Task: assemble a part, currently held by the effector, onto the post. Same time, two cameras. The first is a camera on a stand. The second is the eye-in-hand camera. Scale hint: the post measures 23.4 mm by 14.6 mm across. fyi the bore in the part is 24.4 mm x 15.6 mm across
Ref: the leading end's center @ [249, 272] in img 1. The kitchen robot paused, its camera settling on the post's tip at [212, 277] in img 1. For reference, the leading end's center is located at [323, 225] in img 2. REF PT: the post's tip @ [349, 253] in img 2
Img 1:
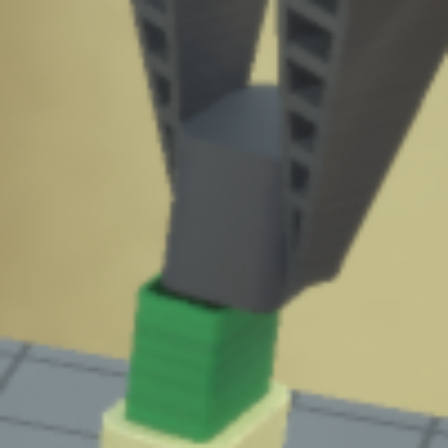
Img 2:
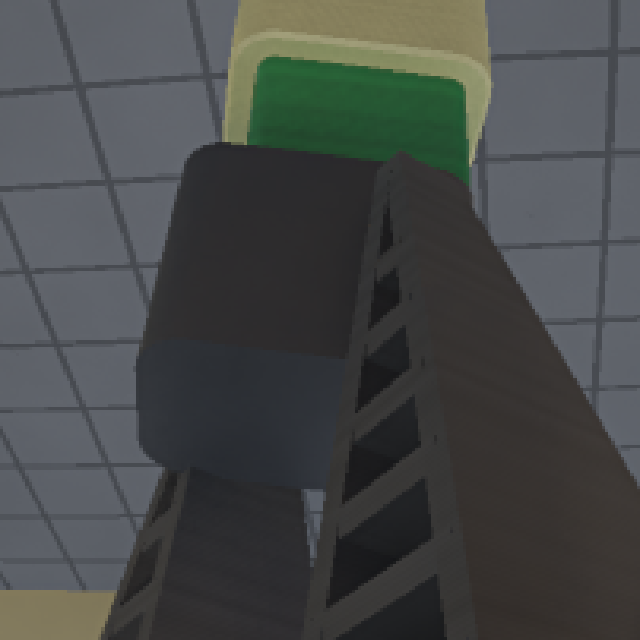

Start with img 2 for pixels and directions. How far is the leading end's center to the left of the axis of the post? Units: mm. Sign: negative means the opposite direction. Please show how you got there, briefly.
Leading end at [323, 225], post at [349, 253]
Gap along the axis ≈ 0.8 mm
Pushed straight on, it lands at [323, 220]
Its miss has a component of 27.3 px left
Scale that way ≈ 9.98 px/mm
Offset = 27.3 / 9.98 = 2.7 mm
Final answer: 2.7

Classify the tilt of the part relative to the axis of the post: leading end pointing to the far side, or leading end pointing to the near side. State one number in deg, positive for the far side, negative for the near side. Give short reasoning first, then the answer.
If it were straight, the part would be seen about 45° from end-on
It's seen about 45° from end-on
Its rear end leans 45 - 45 = 0°
Final answer: 0

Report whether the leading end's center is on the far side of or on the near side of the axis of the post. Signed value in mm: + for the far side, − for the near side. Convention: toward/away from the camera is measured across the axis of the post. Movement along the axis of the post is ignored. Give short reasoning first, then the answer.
Img 2: leading end at [323, 225], post at [349, 253]
Img 1: leading end at [249, 272], post at [212, 277]
Let g be the gap along the axis, d the offset away from img 2's camera, and s the offset to the right in img 2
s ≈ -2.7 mm
In img 2 it looks -2.7 mm out along the axis: 0.72 g + 0.69 d + 0.01 s = -2.7
In img 1 it looks 5.3 mm across the axis (right is positive): -0.95 d - 0.32 s = 5.3
Solving: g = 0.8 mm, d = -4.7 mm
Final answer: -4.7

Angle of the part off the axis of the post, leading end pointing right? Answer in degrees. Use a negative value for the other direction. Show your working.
Leading end at [323, 225]
20 mm back along its center line: [303, 383]
If it were straight, that would be at [314, 385]
The difference has a component of 10.4 px left
At about 11.36 px/mm, that's 10.4 / 11.36 = 0.9 mm
Its rear end leans asin(0.9 / 20) = 3° that way, so its leading end points right
Final answer: 3

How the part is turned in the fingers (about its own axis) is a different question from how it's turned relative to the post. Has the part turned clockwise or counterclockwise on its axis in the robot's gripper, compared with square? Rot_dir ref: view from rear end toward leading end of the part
counterclockwise

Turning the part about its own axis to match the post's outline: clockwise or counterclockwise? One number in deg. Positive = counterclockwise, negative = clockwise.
-2

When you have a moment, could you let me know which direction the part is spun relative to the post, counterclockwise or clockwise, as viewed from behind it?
Counterclockwise
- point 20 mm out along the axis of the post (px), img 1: [227, 155]
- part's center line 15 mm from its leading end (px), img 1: [263, 180]
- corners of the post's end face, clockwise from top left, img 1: [132, 292], [204, 237], [292, 262], [221, 318]
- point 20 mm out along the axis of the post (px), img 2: [343, 410]
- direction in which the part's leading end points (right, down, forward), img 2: [0.08, -0.72, 0.69]
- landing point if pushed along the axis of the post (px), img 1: [248, 277]
